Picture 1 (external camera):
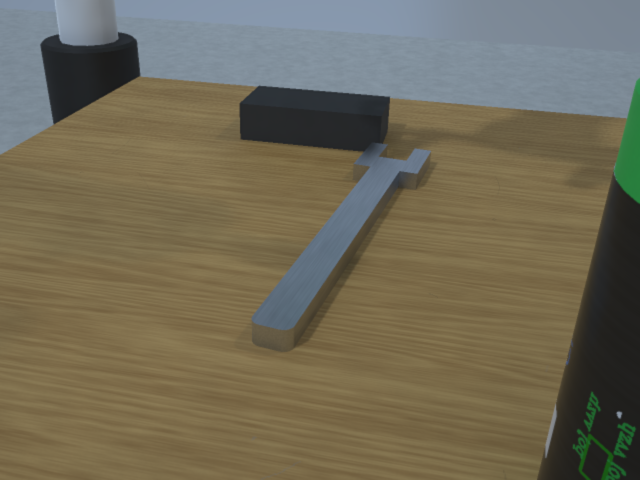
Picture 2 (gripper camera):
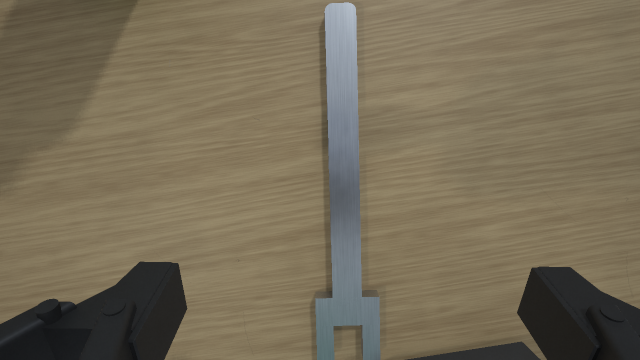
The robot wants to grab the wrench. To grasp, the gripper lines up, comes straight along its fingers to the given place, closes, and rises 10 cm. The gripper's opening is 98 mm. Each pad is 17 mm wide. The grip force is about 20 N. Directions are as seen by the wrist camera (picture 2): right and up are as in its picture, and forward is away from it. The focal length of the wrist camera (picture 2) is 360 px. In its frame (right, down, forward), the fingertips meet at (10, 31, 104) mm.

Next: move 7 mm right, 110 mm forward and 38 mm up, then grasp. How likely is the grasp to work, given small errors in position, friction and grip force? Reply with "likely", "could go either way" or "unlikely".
could go either way
